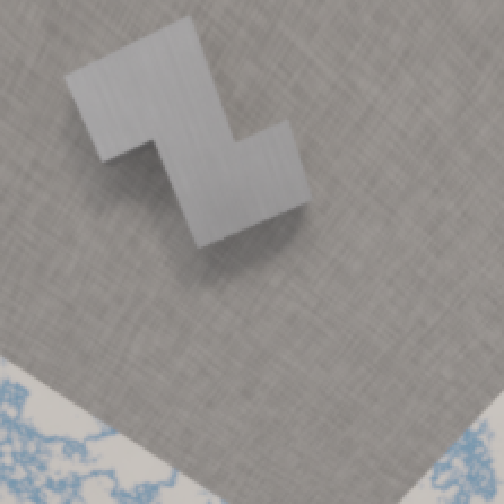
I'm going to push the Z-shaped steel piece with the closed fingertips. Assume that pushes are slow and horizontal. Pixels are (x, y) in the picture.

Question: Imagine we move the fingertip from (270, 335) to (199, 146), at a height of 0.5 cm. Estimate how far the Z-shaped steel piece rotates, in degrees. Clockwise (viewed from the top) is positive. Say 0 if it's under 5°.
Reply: 0
